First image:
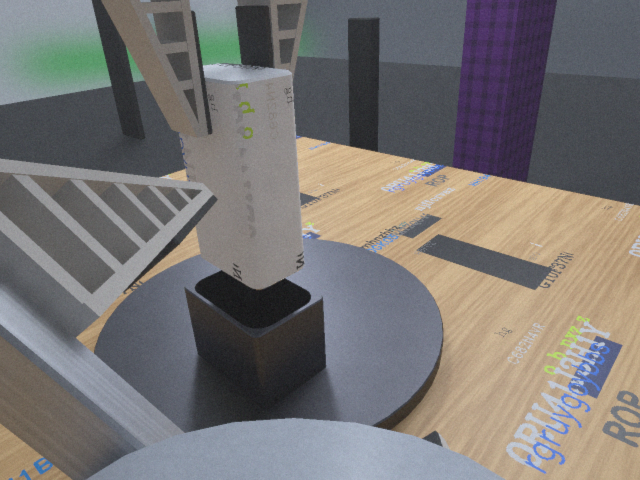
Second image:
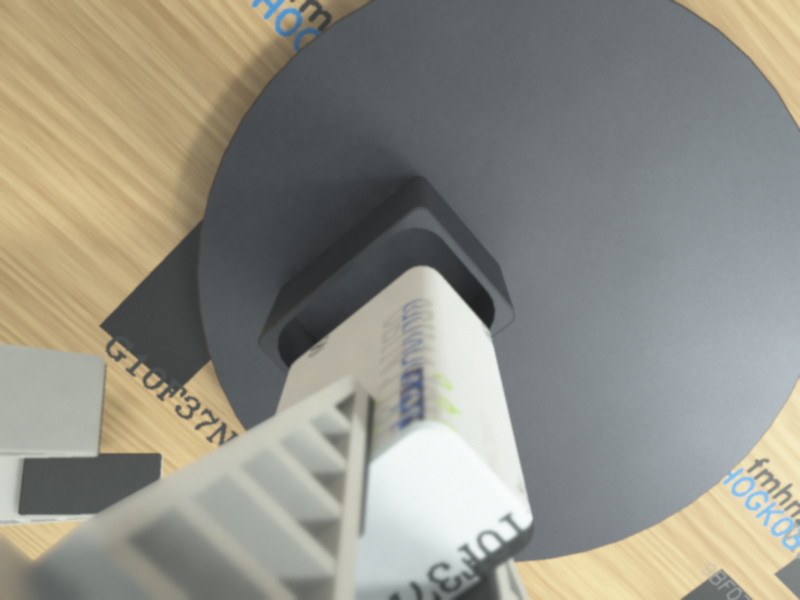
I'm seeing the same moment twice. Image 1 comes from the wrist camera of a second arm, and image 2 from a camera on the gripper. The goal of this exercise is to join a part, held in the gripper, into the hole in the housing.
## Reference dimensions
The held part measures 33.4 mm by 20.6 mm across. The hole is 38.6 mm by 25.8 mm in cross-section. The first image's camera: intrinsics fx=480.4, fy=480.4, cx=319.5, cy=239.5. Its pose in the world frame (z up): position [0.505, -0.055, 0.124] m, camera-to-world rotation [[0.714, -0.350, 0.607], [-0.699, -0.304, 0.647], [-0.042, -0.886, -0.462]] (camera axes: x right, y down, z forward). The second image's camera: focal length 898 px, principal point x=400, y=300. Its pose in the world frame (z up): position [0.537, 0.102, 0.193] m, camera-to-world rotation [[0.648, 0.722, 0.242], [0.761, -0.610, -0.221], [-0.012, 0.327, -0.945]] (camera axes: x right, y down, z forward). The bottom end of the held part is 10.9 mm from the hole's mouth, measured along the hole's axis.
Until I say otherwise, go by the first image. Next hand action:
It's lined up and straight, so guide it straight in.
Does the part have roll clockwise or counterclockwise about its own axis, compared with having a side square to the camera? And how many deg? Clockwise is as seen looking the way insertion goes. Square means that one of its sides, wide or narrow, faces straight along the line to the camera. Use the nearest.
34° counterclockwise
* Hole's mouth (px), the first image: x=251, y=291
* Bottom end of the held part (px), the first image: x=251, y=261
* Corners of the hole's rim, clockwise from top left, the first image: x=187, y=285, x=247, y=257, x=319, y=297, x=256, y=334
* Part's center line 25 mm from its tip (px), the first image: x=242, y=189
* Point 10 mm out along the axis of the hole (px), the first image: x=248, y=265
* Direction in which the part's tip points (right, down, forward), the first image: [0.04, 0.89, 0.46]
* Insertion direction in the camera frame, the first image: [0.04, 0.89, 0.46]
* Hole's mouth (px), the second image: x=385, y=329
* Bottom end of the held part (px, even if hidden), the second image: x=389, y=357
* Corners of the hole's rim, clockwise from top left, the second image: x=263, y=342, x=420, y=213, x=509, y=316, x=353, y=436
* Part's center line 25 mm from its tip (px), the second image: x=385, y=422
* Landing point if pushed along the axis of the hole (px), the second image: x=390, y=335
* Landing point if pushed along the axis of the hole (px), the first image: x=255, y=289
